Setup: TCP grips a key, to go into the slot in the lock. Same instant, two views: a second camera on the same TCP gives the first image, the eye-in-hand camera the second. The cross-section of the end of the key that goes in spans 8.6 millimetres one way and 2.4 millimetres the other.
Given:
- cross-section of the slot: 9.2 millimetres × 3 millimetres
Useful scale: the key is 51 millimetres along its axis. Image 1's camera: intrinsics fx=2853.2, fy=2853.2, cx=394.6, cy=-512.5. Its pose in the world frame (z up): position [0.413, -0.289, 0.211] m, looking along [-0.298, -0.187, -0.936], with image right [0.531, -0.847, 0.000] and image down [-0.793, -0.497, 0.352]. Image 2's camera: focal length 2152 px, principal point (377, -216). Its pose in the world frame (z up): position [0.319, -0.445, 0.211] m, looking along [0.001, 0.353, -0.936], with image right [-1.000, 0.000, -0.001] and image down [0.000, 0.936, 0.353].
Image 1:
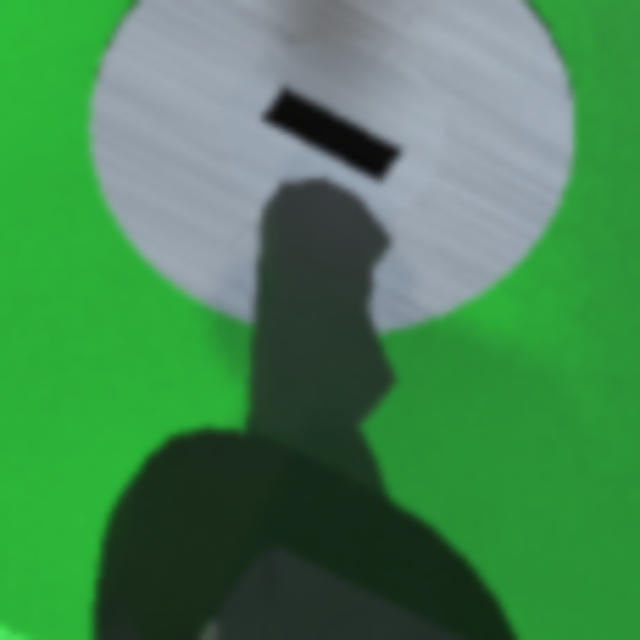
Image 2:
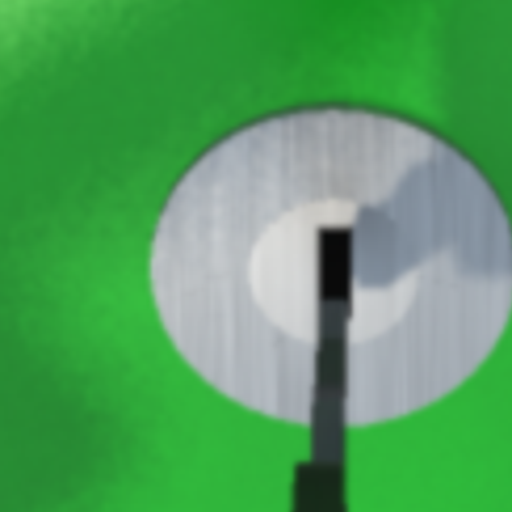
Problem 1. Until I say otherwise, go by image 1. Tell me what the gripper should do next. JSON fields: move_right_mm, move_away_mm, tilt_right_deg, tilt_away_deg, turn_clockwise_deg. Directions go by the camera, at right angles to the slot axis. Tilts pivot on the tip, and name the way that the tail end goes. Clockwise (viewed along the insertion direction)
{"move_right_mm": -0.1, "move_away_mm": -0.2, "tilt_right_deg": 0, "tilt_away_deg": 0, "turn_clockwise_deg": 0}
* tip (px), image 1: (331, 199)
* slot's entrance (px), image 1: (332, 134)
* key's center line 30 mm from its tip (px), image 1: (320, 529)
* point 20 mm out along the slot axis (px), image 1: (325, 327)
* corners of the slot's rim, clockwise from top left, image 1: (284, 84), (405, 149), (380, 183), (259, 119)
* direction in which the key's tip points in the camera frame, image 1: [0.00, -0.35, 0.94]
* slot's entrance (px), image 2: (334, 273)
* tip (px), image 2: (333, 319)
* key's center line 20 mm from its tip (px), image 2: (326, 478)
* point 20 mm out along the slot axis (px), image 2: (328, 420)
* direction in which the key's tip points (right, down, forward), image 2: [0.01, -0.35, 0.94]
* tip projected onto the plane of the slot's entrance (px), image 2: (335, 271)
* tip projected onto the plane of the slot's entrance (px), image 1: (333, 136)
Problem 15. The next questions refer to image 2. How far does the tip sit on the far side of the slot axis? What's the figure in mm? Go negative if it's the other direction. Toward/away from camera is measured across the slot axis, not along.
0
